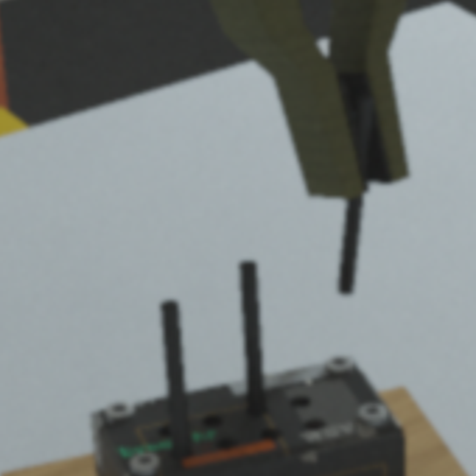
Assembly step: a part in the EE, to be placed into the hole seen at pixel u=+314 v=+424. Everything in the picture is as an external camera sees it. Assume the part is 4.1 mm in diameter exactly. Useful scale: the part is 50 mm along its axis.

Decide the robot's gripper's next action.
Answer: Swing the part's upper end 7° to the left, pivoting on its tip. Move the part 8.2 mm to the left and 42.9 mm nearer to the camera. Then guide it straight in.

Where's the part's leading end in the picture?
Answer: (345, 291)

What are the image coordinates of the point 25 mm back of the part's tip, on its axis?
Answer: (355, 197)

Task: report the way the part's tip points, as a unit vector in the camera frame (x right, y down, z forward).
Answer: [-0.08, 0.87, 0.49]

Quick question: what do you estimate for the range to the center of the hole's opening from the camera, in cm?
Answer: 52.5 cm

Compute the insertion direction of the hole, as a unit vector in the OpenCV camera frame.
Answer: [0.04, 0.88, 0.47]

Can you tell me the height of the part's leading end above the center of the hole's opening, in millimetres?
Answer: 9.0

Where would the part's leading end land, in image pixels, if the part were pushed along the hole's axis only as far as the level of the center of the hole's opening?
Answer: (346, 324)

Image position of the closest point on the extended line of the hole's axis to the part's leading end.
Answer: (313, 390)

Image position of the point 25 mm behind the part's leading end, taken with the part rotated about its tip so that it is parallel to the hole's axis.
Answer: (341, 195)
